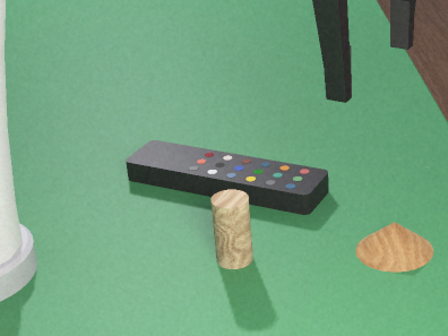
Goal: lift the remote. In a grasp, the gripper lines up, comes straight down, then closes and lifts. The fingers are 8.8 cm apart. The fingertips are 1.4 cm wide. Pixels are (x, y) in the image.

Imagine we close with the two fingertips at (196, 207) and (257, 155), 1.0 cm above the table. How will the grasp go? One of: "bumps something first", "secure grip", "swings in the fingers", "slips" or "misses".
secure grip
